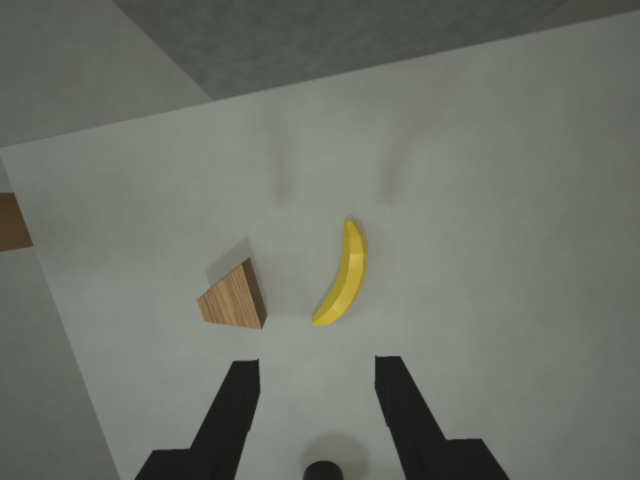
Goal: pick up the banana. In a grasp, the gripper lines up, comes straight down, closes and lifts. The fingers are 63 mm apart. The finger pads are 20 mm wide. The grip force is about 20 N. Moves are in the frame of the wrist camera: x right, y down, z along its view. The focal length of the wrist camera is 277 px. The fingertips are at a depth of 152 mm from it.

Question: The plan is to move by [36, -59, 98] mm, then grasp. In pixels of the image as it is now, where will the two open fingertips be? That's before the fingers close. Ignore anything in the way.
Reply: [323, 257] and [393, 255]

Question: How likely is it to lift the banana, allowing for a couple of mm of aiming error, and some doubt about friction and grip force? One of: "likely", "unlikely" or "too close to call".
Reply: unlikely
